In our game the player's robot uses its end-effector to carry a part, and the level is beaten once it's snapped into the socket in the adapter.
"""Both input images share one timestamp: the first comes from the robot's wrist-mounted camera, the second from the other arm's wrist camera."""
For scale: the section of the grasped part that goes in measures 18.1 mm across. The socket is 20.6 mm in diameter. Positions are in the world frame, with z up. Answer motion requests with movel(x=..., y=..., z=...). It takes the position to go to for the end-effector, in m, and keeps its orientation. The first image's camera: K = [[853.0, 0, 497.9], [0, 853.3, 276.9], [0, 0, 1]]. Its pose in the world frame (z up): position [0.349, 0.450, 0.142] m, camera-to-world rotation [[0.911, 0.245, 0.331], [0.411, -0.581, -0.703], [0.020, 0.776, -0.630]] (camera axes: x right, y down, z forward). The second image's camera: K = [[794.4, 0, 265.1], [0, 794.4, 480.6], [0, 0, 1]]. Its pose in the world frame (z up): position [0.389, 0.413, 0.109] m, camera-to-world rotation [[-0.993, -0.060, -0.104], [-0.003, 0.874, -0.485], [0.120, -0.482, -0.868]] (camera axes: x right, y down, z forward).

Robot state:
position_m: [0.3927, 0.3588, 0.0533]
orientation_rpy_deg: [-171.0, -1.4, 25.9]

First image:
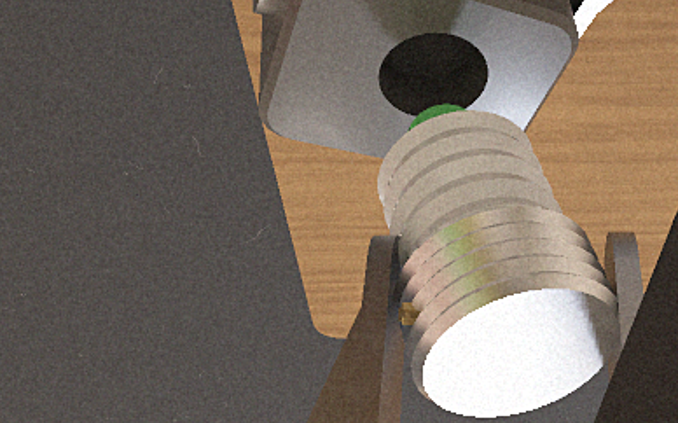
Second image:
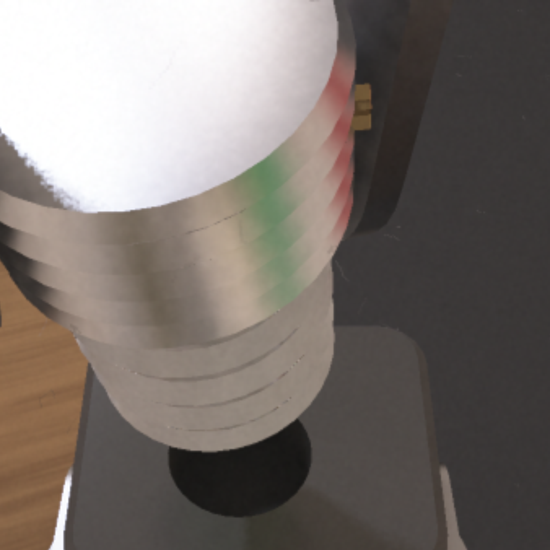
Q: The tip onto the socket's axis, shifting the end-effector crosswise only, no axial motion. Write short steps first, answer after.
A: Now at [0.3927, 0.3588, 0.0533]
Move by [-0.0010, 0.0017, 0.0001]
x: 0.3927 - 0.0010 = 0.3917
y: 0.3588 + 0.0017 = 0.3605
z: 0.0533 + 0.0001 = 0.0534
So: movel(x=0.3917, y=0.3605, z=0.0534)
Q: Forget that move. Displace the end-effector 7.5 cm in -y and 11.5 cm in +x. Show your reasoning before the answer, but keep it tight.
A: Now at [0.3927, 0.3588, 0.0533]
Move by [0.1150, -0.0750, 0.0000]
x: 0.3927 + 0.1150 = 0.5077
y: 0.3588 - 0.0750 = 0.2838
z: 0.0533 + 0.0000 = 0.0533
So: movel(x=0.5077, y=0.2838, z=0.0533)
